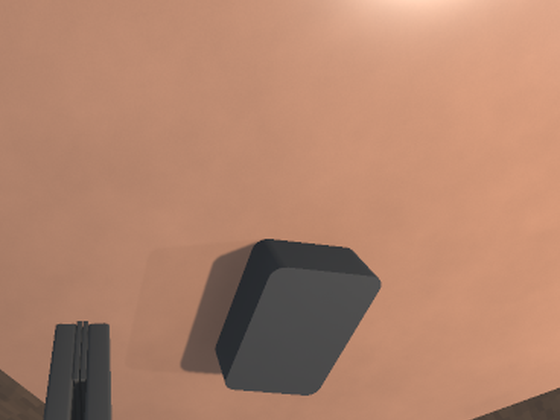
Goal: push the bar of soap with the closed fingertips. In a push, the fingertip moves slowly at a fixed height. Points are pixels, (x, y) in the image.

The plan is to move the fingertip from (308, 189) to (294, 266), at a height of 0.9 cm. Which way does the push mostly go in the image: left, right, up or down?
down

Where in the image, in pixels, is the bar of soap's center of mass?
(287, 321)

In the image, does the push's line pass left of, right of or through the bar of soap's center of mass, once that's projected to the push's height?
Through it

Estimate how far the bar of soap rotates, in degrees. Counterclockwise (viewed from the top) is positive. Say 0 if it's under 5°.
0
